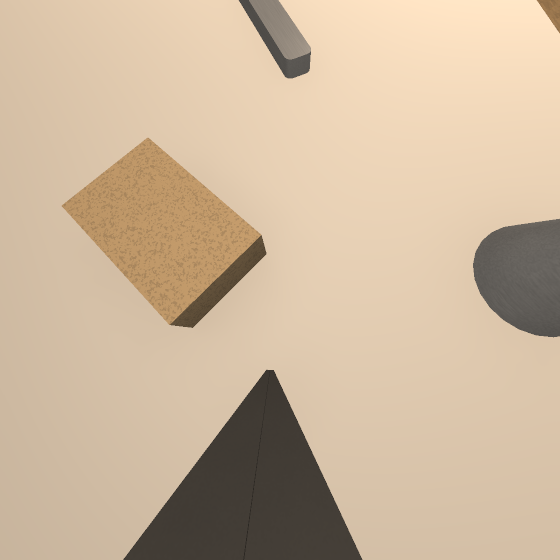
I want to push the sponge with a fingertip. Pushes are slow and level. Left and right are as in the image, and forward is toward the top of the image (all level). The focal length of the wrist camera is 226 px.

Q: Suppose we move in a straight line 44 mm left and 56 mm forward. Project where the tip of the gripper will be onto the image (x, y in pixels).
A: (195, 266)

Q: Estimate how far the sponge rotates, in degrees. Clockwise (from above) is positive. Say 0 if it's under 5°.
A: 0

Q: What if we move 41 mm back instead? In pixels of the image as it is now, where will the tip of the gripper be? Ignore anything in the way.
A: (269, 468)

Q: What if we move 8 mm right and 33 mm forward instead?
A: (285, 307)

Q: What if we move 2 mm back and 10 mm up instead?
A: (268, 380)

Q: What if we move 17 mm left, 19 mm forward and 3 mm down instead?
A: (240, 334)

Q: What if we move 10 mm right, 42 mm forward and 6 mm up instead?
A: (288, 288)

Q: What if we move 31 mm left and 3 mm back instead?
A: (208, 377)

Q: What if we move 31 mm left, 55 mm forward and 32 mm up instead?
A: (194, 246)
